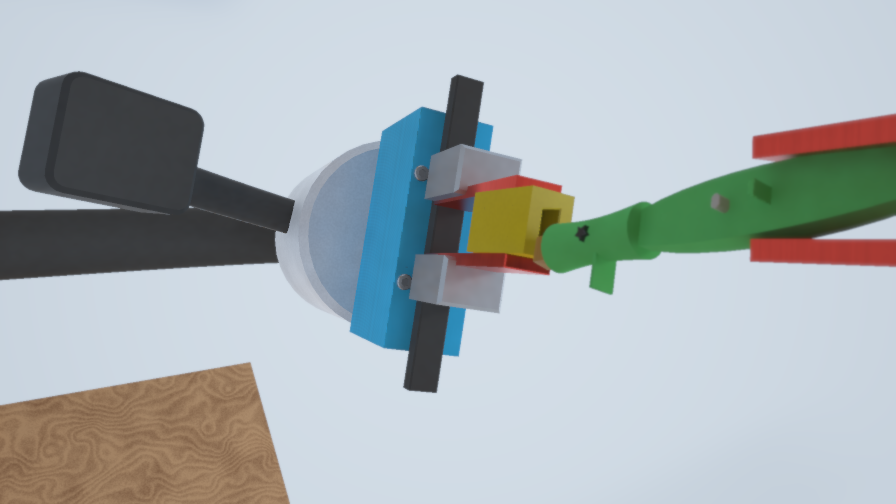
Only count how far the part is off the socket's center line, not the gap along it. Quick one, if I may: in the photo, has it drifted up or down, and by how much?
Down, 6.1 mm
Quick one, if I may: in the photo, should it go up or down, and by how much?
Up, 6.1 mm
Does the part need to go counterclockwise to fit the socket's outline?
Yes
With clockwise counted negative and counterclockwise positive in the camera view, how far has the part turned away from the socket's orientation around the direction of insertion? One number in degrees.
-7°
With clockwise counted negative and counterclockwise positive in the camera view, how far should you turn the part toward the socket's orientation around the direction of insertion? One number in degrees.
+7°
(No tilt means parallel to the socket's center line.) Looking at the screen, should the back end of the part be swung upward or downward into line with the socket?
downward
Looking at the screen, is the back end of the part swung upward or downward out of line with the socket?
upward
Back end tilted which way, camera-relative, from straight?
Away from the camera.
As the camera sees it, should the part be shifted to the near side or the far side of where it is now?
the far side
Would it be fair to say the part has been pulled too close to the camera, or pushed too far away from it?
pulled
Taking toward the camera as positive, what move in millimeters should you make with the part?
-3.3 mm
